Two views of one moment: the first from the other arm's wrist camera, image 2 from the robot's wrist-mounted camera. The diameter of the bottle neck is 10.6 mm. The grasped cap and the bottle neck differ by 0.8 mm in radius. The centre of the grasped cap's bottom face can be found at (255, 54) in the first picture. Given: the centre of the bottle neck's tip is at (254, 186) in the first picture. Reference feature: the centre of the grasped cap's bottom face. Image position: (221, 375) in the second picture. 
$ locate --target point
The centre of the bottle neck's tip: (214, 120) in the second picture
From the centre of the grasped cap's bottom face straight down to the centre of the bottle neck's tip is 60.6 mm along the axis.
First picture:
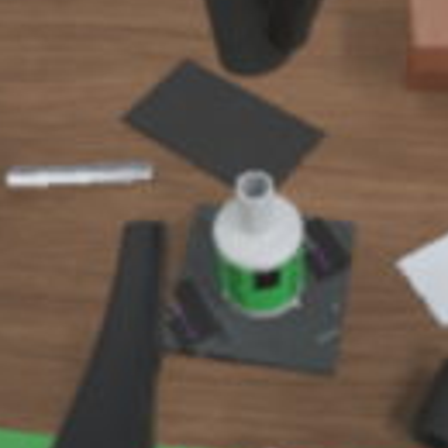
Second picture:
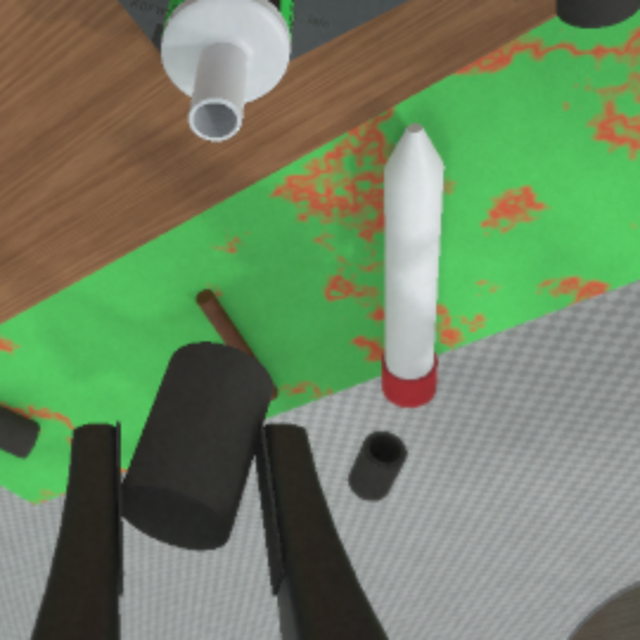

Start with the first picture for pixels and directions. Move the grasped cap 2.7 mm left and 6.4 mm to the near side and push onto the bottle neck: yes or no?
No. That move goes the wrong way. Tilt the grasped cap's rear end 6 degrees right and 8 degrees to the near side, pivoting on its leading end. Move the grasped cap 2.7 mm left and 6.4 mm to the far side. Then guide it straight on.
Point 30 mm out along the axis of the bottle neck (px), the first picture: (249, 119)
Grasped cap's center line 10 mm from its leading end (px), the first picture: (248, 19)
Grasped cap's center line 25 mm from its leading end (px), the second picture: (175, 509)
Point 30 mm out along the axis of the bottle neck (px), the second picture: (199, 227)
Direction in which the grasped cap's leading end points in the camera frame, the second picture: [0.34, -0.75, 0.57]
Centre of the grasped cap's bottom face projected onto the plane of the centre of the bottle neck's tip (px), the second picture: (247, 131)
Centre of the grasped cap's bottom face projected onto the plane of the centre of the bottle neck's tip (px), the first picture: (265, 203)
